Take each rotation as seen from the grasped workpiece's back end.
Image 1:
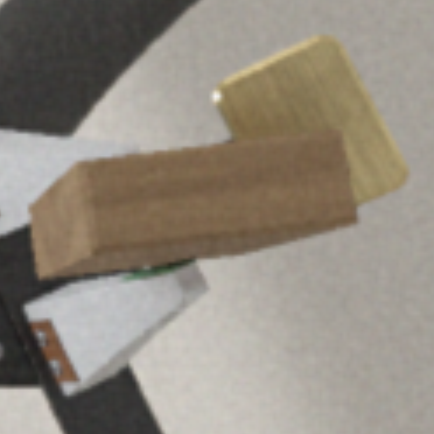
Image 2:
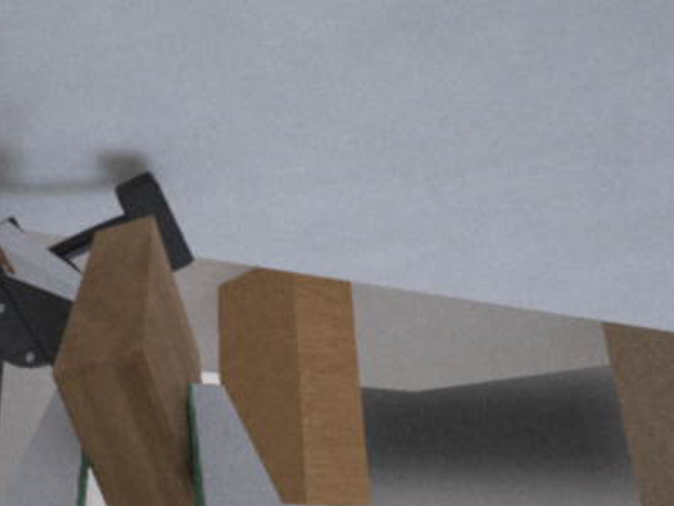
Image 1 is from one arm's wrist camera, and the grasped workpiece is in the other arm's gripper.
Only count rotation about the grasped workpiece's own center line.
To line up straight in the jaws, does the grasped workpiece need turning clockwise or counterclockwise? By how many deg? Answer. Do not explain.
clockwise, 18°
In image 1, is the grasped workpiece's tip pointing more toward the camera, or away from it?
toward
